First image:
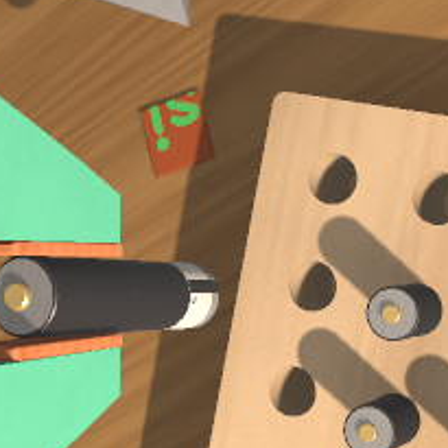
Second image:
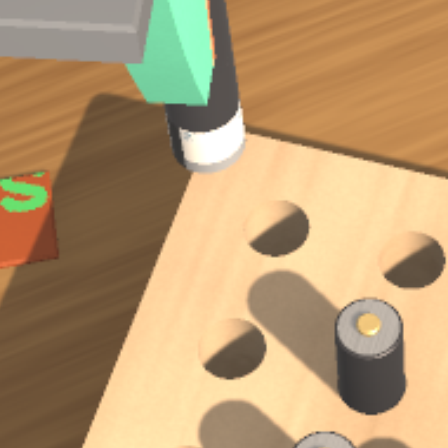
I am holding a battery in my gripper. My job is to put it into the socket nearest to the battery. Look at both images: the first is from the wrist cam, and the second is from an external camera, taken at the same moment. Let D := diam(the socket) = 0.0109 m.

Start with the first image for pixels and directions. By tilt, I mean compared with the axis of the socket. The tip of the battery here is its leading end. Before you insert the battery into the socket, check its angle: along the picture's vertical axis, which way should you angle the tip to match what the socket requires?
Up
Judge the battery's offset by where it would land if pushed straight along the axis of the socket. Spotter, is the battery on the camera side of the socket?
Yes
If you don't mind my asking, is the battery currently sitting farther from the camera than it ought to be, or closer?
closer
